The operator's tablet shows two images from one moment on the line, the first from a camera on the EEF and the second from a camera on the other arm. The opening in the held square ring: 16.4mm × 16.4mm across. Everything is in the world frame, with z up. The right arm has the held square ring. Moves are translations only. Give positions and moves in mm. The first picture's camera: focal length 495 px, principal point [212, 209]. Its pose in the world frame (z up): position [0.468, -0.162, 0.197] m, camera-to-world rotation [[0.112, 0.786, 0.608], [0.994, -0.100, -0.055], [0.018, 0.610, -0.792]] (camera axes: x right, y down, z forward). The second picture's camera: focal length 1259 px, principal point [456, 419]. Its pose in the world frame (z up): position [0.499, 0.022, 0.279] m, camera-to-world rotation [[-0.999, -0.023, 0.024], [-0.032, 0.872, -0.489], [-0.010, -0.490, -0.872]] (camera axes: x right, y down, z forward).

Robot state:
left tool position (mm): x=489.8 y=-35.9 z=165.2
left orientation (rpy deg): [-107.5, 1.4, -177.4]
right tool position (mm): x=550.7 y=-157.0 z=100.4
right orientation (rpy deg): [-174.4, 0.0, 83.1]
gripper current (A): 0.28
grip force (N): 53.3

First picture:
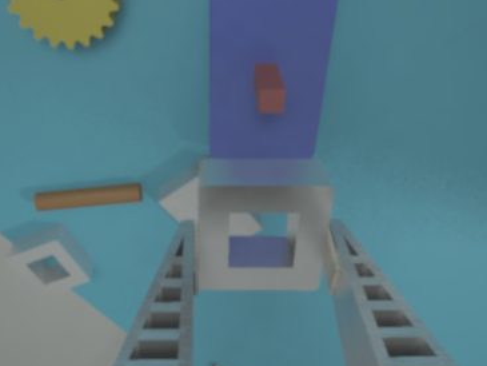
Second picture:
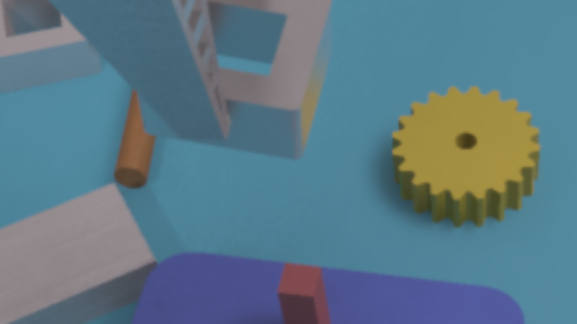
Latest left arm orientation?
[-107.5, 1.4, -177.4]
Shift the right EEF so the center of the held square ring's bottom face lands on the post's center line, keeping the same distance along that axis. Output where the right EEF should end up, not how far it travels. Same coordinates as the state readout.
x=544.2 y=-147.3 z=100.4
